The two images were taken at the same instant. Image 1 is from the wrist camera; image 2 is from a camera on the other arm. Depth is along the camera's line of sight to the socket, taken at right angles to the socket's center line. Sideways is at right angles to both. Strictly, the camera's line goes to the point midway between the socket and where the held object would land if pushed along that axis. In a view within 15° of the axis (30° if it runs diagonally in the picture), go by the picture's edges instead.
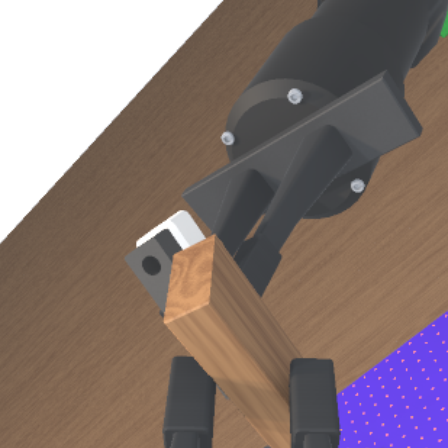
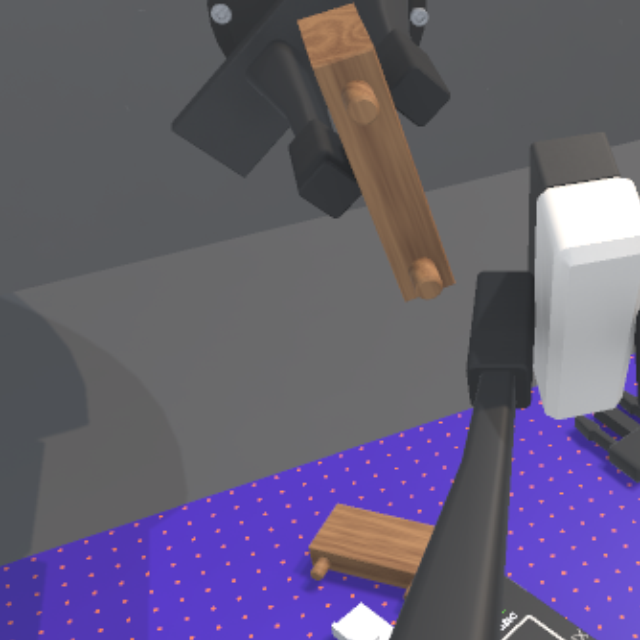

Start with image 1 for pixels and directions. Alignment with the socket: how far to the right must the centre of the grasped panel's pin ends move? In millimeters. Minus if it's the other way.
-9.4
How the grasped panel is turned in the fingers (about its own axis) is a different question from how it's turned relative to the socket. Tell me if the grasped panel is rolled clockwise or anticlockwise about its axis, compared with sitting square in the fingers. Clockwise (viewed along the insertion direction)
Anticlockwise
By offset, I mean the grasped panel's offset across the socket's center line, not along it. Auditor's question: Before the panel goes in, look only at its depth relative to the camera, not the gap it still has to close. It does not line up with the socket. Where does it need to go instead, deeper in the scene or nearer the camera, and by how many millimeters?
Deeper in the scene, 26.0 mm
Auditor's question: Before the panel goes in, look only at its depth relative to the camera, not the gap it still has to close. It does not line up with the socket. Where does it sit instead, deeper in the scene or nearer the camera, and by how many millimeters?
Nearer the camera, 26.0 mm
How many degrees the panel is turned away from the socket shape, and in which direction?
8.0° clockwise
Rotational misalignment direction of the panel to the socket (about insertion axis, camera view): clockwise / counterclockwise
clockwise
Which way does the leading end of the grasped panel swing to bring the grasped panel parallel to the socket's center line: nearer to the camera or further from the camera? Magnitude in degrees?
Further, 1.6°
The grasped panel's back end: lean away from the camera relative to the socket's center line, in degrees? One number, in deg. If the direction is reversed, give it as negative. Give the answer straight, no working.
1.6
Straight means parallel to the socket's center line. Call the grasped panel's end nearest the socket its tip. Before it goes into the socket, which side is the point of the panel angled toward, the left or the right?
It's angled toward the left.
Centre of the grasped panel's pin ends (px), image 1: (254, 303)
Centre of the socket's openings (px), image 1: (192, 322)
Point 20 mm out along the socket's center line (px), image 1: (164, 353)
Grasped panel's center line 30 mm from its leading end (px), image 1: (252, 384)
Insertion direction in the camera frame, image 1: [0.28, -0.49, 0.83]
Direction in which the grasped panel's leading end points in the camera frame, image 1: [-0.01, -0.71, 0.71]
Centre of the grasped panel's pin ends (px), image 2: (399, 207)
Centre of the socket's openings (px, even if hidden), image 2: (561, 235)
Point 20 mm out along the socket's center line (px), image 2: (537, 153)
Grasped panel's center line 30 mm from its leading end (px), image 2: (372, 138)
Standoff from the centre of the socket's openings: 13.5 mm
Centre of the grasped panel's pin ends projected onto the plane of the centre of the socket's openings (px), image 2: (410, 265)
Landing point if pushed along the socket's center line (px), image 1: (268, 283)
